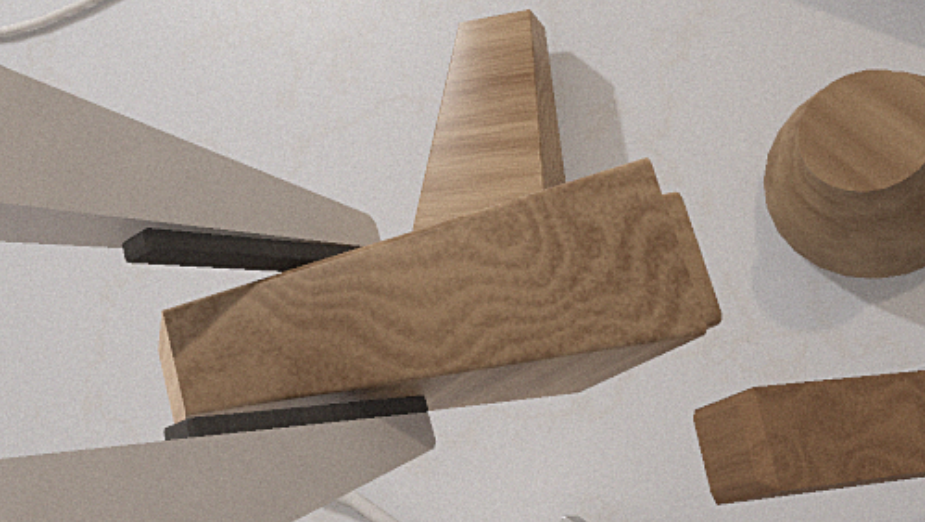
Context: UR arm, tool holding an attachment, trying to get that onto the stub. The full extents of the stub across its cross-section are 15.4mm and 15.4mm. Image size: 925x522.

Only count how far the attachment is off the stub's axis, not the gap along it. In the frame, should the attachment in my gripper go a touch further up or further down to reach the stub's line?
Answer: down
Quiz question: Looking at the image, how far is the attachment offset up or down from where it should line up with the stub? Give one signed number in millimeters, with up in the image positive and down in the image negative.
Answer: +26.4 mm
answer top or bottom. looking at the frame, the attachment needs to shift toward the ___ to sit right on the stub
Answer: bottom
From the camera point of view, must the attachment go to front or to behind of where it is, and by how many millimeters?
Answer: To behind, 4.9 mm
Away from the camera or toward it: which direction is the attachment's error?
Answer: Toward the camera.
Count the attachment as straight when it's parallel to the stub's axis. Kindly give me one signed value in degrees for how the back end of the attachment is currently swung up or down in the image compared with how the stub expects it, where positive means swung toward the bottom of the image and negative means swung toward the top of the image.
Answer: +7°
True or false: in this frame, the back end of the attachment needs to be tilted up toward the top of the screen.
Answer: True
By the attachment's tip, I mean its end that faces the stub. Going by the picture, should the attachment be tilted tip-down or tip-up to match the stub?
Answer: tip-down
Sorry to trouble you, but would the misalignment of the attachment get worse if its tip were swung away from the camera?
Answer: No
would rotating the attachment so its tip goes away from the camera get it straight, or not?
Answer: yes
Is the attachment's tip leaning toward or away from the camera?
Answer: It's leaning toward the camera.
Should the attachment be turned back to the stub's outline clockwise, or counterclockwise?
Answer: counterclockwise
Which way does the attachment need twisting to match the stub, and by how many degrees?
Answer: Counterclockwise, 2°
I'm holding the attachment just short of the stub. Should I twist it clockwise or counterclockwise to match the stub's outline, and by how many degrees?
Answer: Counterclockwise, 2 degrees.
